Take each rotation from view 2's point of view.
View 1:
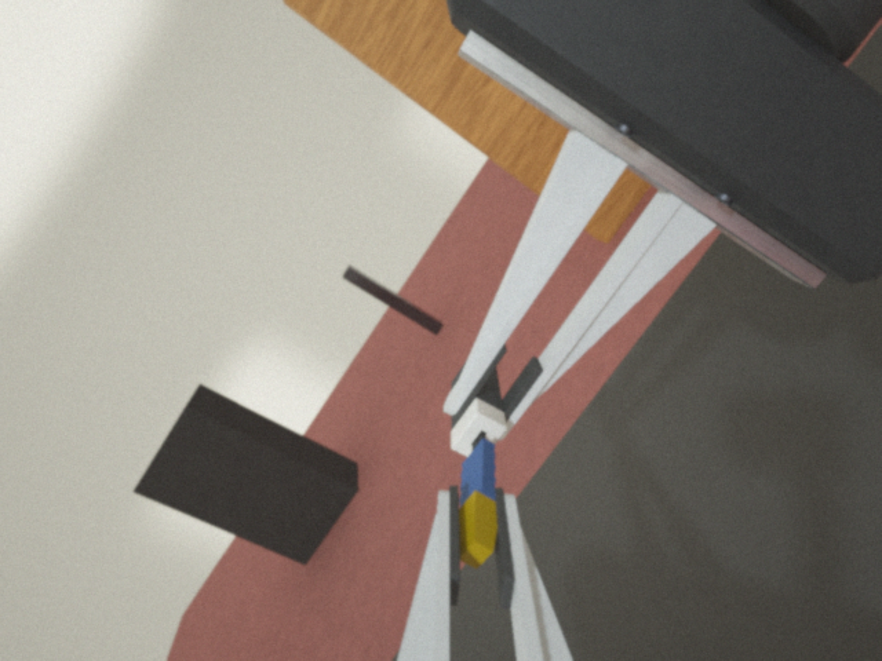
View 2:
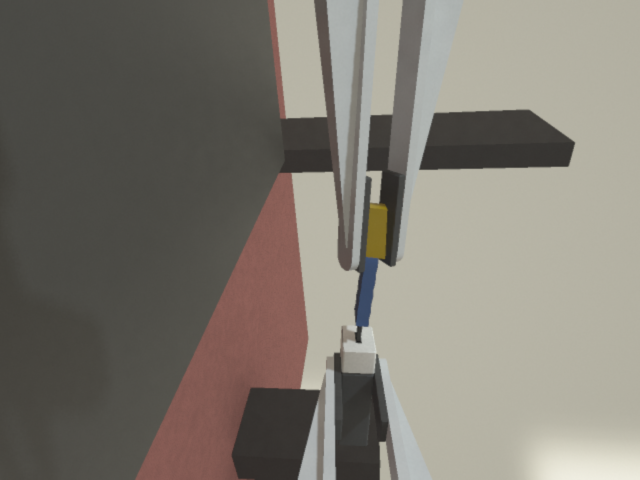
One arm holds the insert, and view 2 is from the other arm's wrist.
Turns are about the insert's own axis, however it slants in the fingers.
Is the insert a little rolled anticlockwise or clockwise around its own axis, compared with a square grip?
clockwise

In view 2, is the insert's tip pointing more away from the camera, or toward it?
away

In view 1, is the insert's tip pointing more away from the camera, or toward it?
away

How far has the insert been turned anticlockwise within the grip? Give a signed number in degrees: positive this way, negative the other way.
-29
